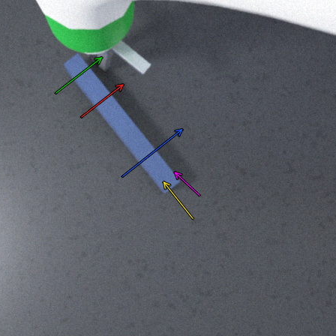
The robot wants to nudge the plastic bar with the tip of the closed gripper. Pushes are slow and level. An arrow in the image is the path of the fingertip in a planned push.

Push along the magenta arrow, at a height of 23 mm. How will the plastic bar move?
It slides along with almost no turn.
